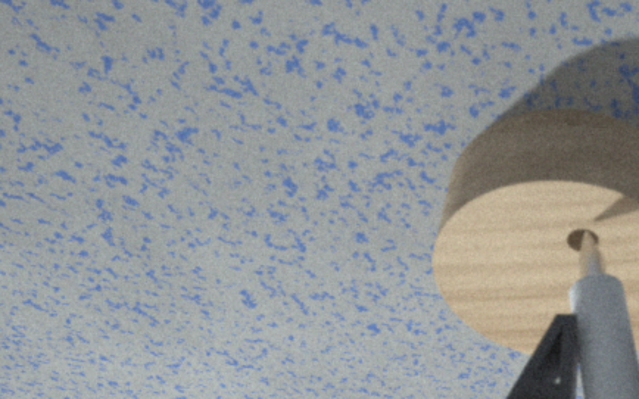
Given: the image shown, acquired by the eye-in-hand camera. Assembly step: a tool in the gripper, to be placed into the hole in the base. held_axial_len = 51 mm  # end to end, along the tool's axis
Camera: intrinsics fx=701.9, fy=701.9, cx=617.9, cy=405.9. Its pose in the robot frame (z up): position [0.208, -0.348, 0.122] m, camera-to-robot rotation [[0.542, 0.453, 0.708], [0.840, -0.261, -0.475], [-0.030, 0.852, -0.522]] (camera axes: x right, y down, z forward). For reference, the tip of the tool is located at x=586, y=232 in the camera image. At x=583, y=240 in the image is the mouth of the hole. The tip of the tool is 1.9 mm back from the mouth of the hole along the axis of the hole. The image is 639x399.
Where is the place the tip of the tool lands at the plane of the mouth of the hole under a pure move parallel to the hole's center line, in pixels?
x=586, y=225

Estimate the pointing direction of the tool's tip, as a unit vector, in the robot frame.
[-0.10, -0.14, -0.98]

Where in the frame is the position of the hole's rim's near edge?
x=584, y=228

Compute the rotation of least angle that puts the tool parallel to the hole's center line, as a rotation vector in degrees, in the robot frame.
[8, -6, 0]

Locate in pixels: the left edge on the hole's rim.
x=566, y=239

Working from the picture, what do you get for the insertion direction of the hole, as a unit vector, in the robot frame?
[0.00, 0.00, -1.00]

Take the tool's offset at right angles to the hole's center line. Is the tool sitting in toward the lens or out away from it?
in

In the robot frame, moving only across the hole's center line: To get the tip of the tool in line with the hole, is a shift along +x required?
yes

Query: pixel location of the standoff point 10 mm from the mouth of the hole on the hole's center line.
x=580, y=278

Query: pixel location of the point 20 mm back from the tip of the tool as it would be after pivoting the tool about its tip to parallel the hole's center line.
x=580, y=313

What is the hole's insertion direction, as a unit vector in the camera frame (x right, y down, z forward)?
[0.03, -0.85, 0.52]

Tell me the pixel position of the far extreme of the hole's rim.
x=582, y=252

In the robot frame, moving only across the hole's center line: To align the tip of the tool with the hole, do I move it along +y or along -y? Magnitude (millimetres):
3 mm -y

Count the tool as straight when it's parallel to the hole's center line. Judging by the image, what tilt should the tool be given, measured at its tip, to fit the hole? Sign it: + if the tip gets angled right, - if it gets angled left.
10°

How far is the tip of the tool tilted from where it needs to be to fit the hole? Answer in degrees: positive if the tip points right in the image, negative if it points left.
-10°

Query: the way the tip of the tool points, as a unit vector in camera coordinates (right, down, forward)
[-0.15, -0.85, 0.51]

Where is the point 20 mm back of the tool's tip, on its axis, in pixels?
x=600, y=313
